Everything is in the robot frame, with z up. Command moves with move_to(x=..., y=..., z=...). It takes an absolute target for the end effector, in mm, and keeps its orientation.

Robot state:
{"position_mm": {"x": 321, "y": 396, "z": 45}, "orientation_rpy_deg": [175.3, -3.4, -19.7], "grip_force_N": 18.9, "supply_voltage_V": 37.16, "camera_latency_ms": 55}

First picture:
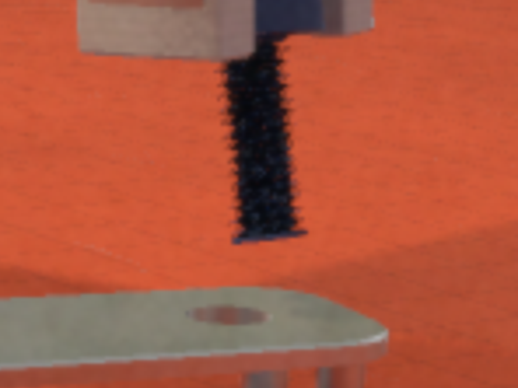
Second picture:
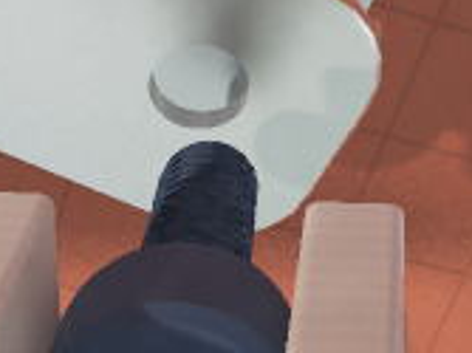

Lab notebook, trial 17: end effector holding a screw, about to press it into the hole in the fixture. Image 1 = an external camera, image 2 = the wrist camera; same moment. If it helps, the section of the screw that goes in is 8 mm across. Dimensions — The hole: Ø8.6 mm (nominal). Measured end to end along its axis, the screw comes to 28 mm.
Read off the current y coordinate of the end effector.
396
